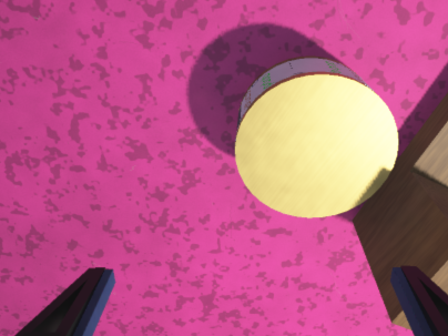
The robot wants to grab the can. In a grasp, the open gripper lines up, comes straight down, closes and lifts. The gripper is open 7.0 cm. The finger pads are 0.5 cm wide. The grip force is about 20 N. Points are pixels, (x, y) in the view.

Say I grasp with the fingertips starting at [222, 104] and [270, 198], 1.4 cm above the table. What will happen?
A finger catches its edge, and pushes it aside.
